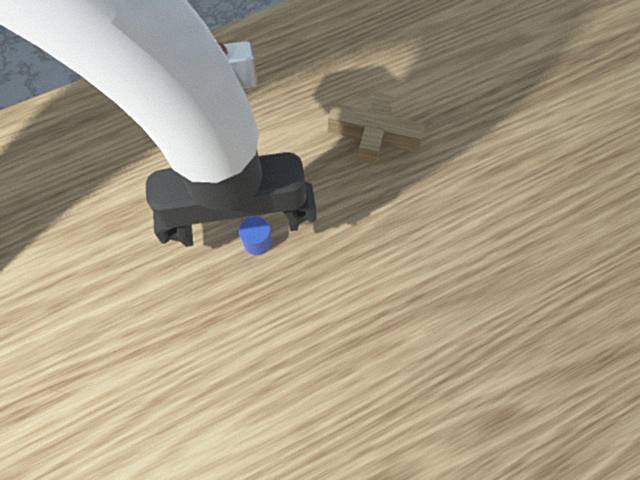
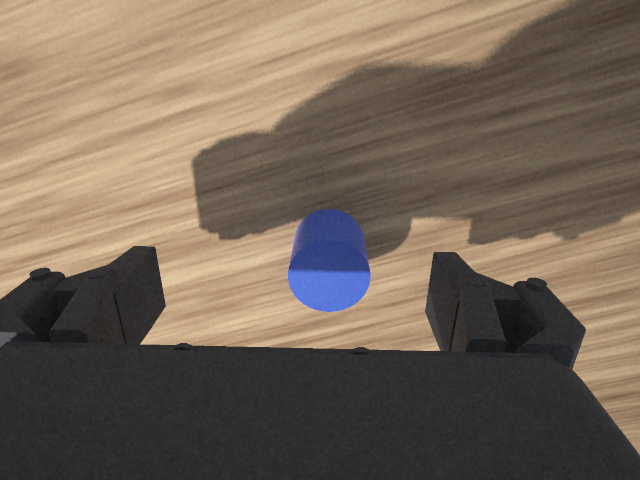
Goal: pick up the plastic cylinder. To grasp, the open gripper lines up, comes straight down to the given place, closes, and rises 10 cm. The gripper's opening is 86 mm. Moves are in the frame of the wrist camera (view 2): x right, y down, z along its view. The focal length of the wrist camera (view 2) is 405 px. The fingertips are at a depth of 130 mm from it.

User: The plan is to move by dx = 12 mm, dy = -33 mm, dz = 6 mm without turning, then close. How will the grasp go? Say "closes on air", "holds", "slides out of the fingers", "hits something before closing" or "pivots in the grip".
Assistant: closes on air

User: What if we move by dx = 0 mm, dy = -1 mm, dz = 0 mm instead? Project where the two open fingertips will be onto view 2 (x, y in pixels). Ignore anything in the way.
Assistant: (160, 275) and (429, 281)

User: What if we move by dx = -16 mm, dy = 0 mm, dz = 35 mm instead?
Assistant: (154, 269) and (365, 274)
